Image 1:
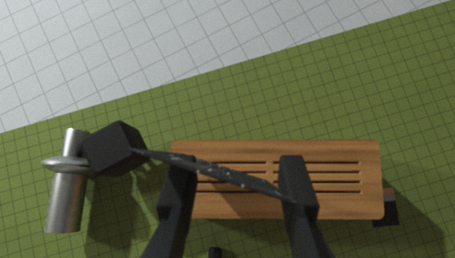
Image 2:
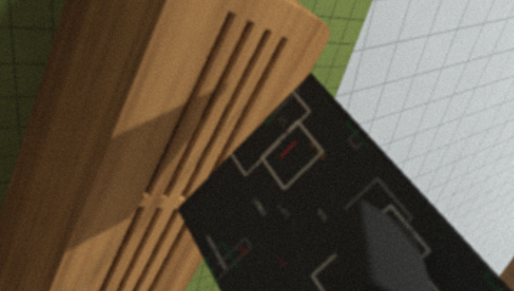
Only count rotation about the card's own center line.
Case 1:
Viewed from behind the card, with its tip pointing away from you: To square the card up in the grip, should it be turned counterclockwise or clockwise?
Counterclockwise

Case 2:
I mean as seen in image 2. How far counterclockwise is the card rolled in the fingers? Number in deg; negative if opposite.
-18
